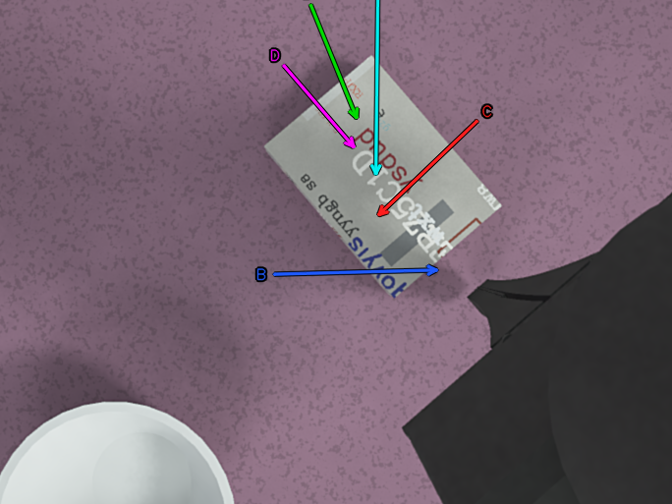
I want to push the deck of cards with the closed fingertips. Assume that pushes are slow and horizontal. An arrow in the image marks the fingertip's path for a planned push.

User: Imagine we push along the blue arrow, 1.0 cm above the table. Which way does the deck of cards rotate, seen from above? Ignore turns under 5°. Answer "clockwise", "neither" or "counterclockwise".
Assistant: counterclockwise
